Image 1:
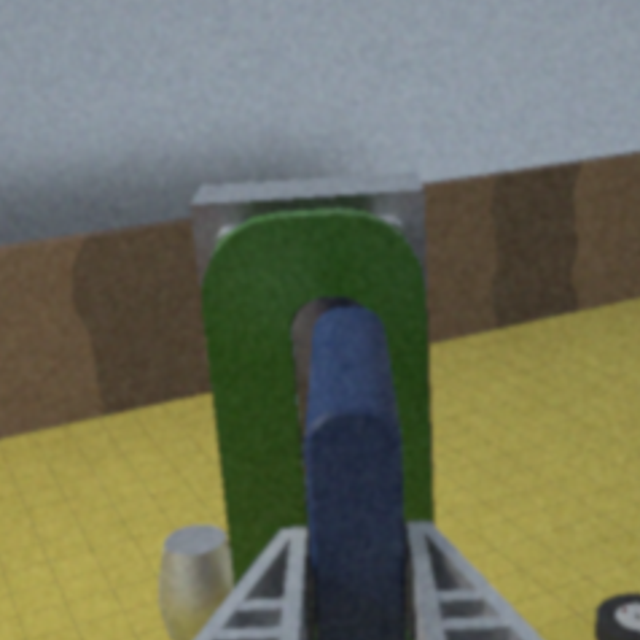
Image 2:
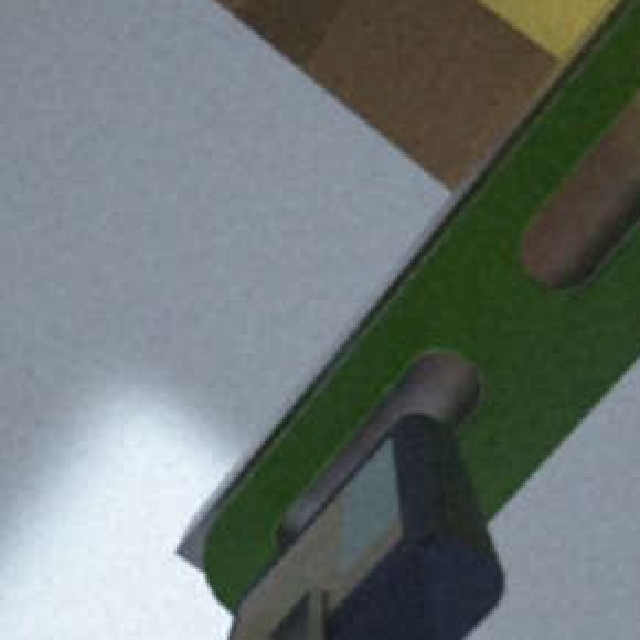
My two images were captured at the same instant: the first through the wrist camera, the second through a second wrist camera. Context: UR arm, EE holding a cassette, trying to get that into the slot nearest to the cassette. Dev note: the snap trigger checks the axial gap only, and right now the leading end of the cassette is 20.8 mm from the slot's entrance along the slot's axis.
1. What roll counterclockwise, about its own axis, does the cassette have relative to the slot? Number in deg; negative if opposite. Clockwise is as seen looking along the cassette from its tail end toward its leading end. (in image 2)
-1
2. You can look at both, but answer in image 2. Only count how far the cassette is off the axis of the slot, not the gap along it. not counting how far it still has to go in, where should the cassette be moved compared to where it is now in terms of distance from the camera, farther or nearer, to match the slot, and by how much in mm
nearer, 3.4 mm
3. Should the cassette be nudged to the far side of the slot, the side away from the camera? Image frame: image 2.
No
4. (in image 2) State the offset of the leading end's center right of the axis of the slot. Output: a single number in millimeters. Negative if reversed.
-5.5
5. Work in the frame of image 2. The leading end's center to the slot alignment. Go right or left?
Right
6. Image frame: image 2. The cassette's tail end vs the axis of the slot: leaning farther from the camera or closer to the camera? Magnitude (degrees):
Farther, 2°
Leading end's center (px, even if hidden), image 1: (353, 445)
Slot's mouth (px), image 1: (339, 429)
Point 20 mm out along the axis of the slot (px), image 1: (342, 477)
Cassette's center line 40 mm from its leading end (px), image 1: (358, 568)
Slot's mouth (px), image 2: (375, 470)
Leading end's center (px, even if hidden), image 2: (343, 531)
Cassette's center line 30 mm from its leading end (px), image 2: (339, 630)
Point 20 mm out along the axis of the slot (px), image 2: (378, 509)
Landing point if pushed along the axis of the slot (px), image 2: (345, 487)
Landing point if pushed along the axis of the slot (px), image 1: (349, 398)
